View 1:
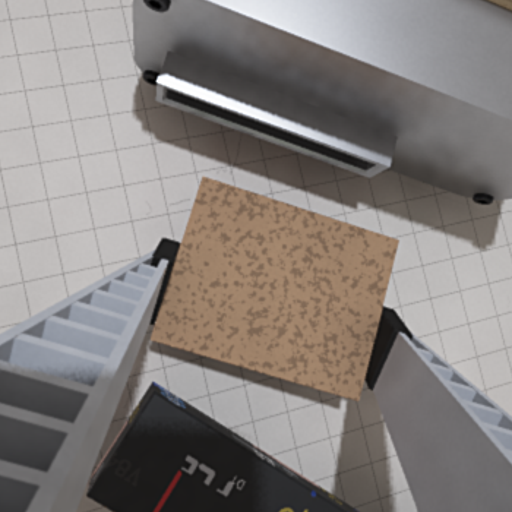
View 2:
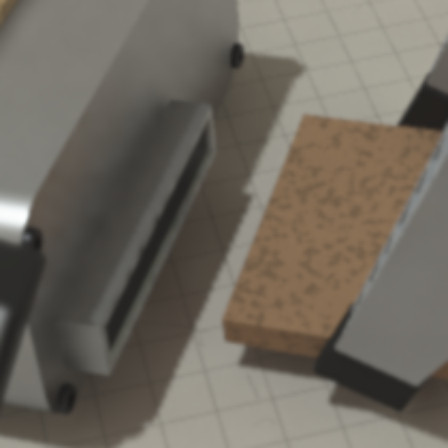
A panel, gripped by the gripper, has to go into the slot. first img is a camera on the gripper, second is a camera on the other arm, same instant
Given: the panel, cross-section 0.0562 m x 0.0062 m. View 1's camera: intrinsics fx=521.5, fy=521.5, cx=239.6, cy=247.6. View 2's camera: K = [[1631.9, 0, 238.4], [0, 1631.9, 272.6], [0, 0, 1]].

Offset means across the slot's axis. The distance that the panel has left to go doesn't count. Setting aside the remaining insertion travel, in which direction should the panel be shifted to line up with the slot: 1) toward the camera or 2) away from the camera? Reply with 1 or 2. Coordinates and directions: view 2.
1
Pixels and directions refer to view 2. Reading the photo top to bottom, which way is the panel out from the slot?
Toward the top
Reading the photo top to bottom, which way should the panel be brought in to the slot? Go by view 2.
Toward the bottom
